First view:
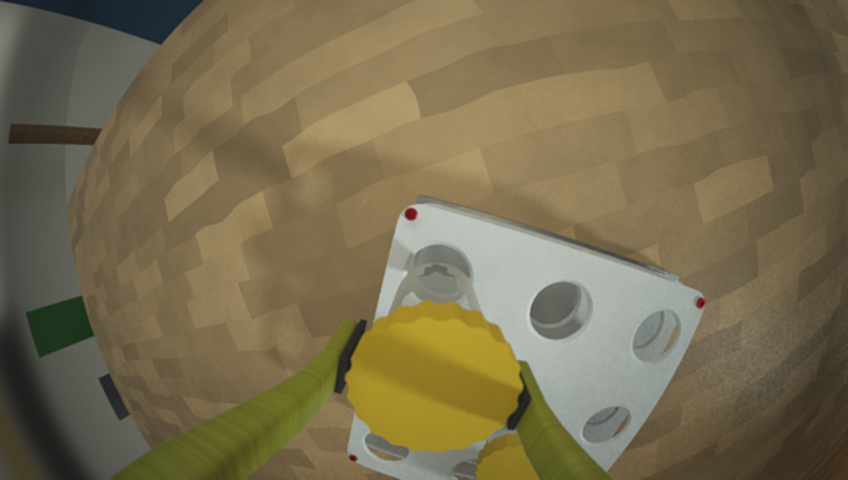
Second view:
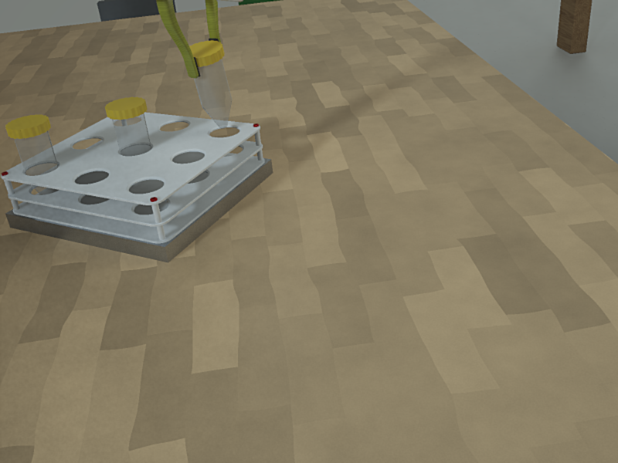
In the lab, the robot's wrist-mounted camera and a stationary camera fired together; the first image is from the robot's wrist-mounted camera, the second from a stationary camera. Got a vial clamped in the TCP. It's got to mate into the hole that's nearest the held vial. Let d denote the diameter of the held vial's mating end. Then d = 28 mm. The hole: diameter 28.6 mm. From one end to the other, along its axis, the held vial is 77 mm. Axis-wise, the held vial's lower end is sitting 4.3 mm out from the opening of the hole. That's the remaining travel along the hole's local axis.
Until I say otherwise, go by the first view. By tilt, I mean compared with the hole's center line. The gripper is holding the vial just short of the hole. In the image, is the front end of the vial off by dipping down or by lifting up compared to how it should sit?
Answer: up
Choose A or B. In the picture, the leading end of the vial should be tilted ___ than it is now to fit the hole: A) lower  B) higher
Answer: A
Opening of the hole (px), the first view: (437, 276)
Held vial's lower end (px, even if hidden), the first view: (436, 279)
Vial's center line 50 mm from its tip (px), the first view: (435, 334)
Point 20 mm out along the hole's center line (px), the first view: (429, 289)
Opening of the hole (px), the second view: (224, 131)
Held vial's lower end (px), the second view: (223, 126)
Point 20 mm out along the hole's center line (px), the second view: (221, 110)
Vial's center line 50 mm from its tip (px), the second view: (210, 77)
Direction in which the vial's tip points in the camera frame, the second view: [0.16, 0.77, 0.62]
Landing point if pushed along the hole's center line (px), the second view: (224, 131)
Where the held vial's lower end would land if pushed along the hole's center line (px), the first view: (437, 277)
